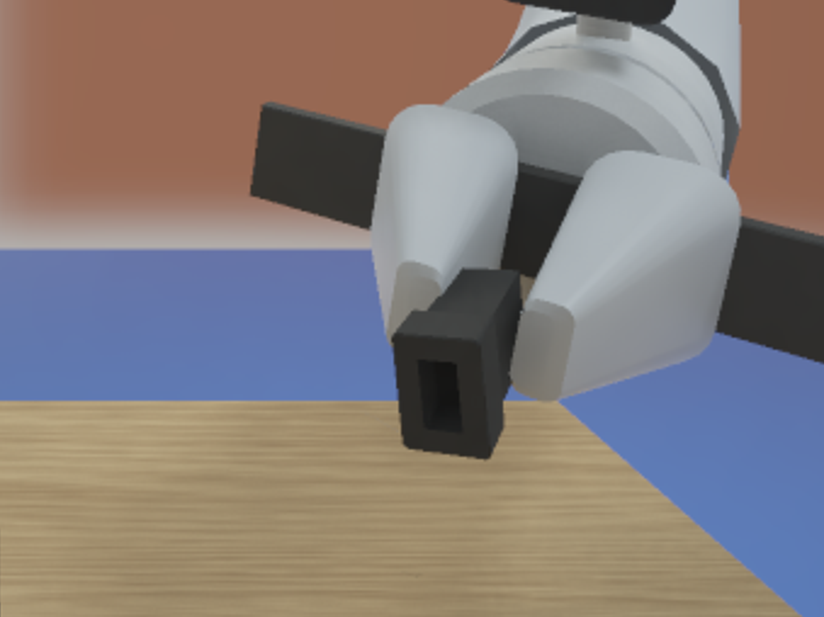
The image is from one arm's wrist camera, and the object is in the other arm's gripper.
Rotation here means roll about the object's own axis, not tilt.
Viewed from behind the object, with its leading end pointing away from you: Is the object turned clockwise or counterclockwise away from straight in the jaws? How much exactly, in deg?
15° clockwise
